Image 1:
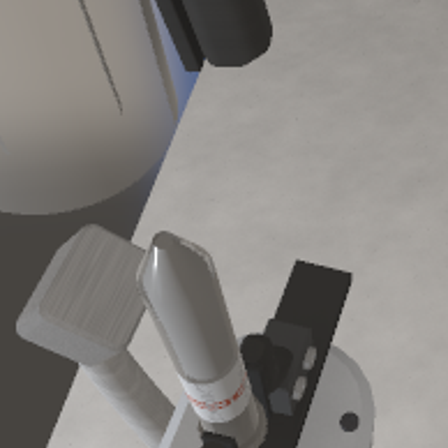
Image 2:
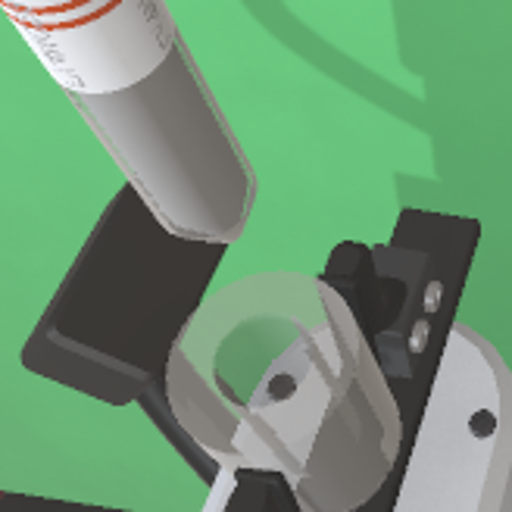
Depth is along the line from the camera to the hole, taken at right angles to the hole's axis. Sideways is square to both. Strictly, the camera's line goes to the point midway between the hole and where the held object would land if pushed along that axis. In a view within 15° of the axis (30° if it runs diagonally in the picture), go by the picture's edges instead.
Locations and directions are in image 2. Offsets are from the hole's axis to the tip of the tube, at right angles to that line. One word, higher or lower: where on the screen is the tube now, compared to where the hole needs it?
higher
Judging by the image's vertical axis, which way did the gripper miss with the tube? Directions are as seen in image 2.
Up
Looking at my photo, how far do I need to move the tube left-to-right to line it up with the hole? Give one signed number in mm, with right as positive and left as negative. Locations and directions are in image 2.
-1.3 mm
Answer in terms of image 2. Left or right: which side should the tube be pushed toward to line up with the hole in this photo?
left
